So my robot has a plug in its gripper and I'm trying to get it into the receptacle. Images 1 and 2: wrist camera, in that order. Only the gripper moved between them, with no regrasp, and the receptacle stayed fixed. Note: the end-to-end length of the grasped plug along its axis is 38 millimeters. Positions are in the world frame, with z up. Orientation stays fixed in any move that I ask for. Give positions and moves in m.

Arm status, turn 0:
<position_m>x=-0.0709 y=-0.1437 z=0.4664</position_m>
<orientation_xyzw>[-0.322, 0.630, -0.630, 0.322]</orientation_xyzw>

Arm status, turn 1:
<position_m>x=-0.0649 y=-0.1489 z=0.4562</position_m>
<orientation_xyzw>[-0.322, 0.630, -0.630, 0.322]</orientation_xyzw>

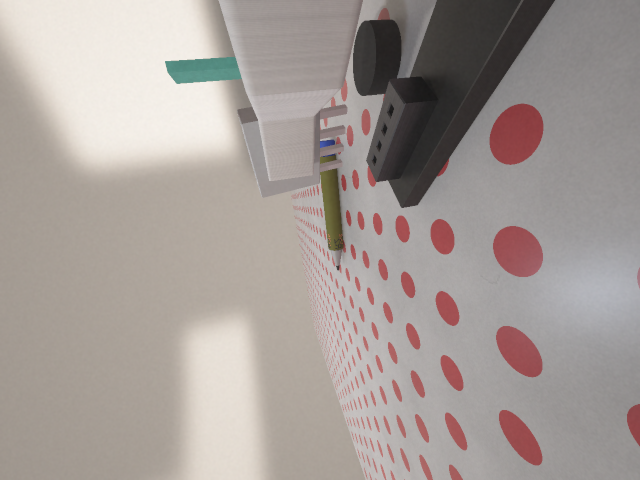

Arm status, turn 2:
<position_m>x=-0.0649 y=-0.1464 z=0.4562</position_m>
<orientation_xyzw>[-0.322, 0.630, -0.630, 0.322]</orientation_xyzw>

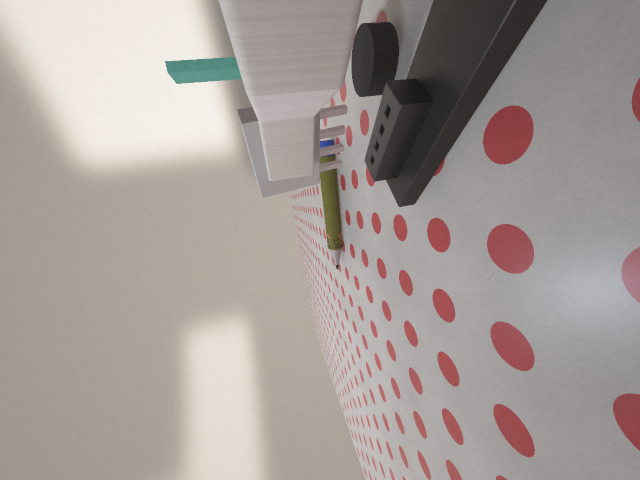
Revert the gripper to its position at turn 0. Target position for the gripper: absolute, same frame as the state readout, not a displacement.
x=-0.0709 y=-0.1437 z=0.4664
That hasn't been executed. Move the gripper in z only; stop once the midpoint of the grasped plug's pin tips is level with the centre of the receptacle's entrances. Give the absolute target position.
x=-0.0649 y=-0.1464 z=0.4406
